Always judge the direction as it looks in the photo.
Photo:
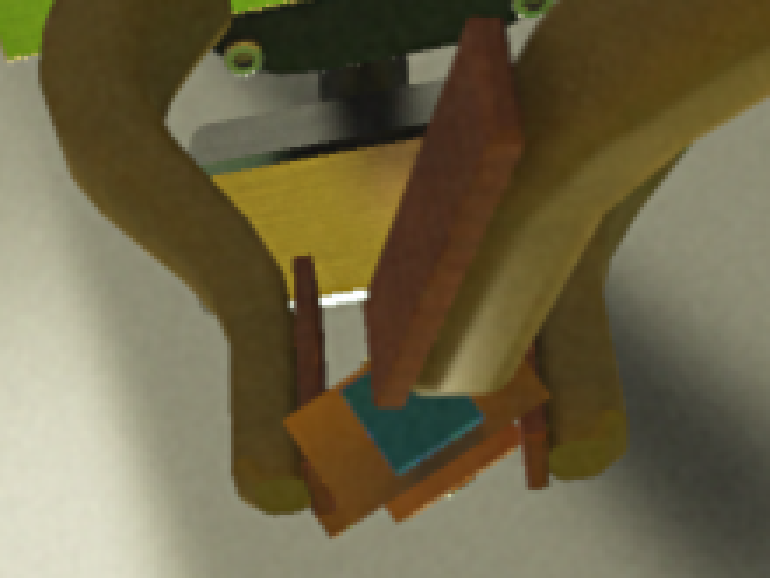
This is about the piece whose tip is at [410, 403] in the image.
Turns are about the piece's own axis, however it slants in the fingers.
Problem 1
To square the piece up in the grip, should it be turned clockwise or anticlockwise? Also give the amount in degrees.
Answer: 27° clockwise
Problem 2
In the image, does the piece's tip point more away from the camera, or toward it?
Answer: toward
